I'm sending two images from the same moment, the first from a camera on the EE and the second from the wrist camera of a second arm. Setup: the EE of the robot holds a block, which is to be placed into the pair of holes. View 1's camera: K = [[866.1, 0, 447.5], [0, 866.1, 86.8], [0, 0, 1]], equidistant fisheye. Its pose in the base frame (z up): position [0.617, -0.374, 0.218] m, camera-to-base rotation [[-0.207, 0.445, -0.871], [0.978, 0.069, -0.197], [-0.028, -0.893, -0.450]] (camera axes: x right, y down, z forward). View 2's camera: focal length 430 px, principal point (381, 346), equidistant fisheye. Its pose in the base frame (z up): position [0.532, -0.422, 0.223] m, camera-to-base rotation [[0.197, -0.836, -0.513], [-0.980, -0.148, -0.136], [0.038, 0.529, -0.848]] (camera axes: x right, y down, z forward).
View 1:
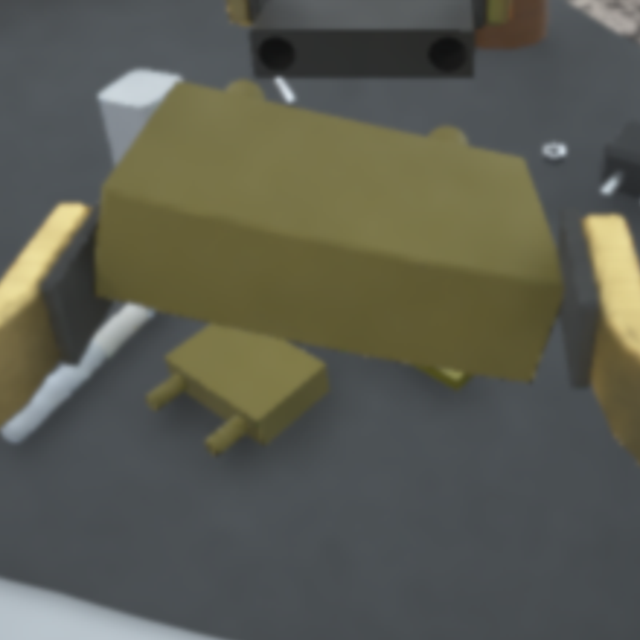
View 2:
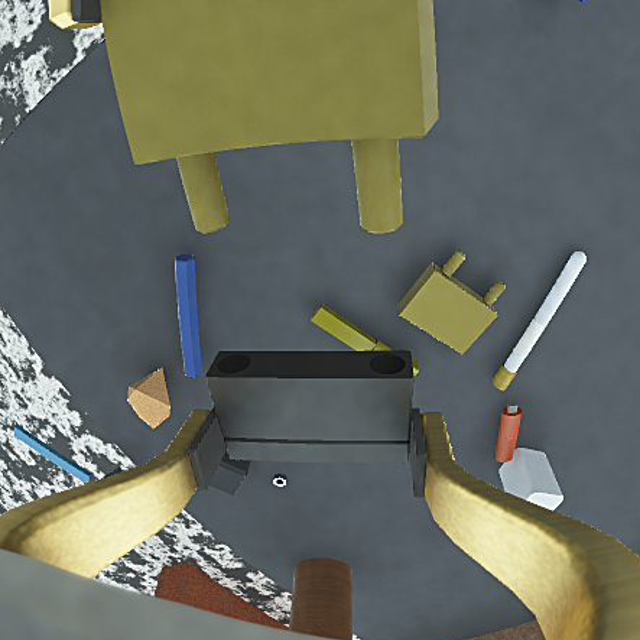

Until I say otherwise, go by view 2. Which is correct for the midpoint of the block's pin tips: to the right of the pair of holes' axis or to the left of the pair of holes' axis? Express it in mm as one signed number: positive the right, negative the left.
-1.1
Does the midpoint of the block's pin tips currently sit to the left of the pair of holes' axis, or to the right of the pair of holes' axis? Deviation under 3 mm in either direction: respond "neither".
neither
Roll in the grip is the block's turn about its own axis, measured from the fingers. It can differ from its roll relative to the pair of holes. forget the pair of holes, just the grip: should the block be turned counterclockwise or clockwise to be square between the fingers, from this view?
counterclockwise
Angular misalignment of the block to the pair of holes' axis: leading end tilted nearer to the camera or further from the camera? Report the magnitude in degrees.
Further, 7°
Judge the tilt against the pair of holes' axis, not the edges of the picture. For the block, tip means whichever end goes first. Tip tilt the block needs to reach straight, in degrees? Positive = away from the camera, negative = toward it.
-7°
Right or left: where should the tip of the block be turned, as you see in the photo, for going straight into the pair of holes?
left
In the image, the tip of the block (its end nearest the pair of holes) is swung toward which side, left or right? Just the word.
right
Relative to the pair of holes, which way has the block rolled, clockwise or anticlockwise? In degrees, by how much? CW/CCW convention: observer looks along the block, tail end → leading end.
Clockwise, 15°
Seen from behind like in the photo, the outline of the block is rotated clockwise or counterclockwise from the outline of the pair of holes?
clockwise
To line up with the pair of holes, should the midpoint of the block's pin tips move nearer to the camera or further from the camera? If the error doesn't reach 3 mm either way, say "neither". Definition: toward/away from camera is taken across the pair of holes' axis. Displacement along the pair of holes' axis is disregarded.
neither
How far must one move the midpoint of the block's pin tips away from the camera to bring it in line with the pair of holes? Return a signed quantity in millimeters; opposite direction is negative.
1.9
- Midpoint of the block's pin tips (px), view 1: (345, 122)
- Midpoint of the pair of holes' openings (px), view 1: (361, 54)
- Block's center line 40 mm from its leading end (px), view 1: (329, 258)
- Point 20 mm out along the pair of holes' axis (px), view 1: (348, 107)
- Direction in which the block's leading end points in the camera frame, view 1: [-0.07, -0.32, 0.94]
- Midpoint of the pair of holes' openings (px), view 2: (308, 363)
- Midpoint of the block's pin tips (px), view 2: (289, 224)
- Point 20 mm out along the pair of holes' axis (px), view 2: (299, 267)
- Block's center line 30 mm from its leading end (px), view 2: (258, 39)
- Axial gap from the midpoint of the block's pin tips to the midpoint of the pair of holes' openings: 28.4 mm
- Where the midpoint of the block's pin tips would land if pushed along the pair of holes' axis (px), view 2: (303, 370)
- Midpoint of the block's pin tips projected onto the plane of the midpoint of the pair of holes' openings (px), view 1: (364, 43)
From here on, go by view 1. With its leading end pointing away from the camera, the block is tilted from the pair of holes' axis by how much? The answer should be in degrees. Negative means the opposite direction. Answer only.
9
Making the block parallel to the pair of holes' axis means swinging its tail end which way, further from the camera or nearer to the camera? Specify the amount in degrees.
Further, 9°
